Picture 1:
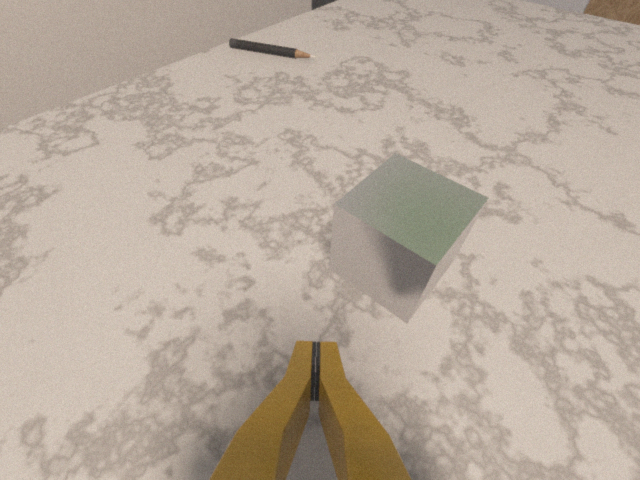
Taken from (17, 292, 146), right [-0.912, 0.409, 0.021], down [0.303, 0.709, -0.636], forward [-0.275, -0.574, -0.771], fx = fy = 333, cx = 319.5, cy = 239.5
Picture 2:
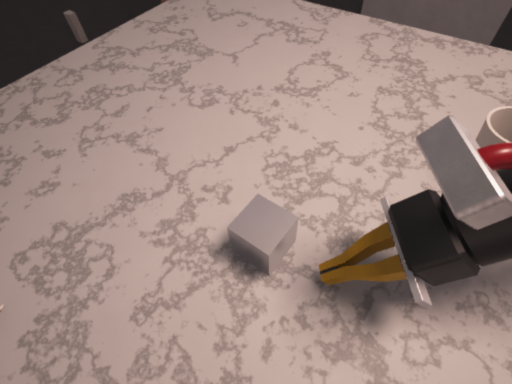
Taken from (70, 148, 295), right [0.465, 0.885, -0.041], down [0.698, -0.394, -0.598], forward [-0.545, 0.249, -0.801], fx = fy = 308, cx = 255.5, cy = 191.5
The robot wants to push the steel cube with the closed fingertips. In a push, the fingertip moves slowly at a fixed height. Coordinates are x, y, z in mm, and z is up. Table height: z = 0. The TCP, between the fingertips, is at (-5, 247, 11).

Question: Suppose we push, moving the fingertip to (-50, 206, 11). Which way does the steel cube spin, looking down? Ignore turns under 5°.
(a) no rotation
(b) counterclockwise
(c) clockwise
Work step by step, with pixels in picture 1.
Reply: The push goes from (315, 357) to (364, 249).
In picture 1, it goes mostly up.
The center of mass is at (401, 236). Projected to the push's height, it's at (395, 253).
The push's line passes left of the center of mass.
Pushing up, left of the center of mass, turns it clockwise.
Answer: c

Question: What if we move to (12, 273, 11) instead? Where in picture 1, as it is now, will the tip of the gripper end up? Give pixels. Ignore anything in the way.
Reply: (302, 444)

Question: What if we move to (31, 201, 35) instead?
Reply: (190, 267)
